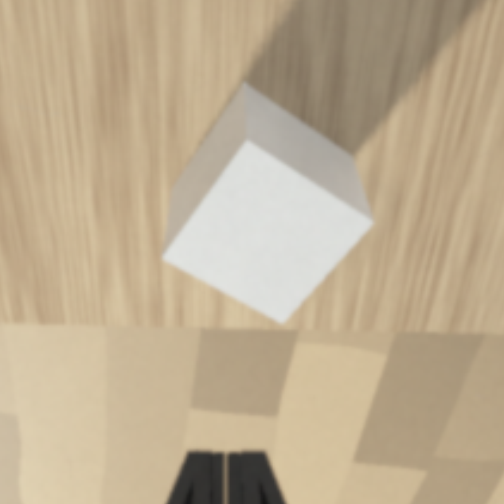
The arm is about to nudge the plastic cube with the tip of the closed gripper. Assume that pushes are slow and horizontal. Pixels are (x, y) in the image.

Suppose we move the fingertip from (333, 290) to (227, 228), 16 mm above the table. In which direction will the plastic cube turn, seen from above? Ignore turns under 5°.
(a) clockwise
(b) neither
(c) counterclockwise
a
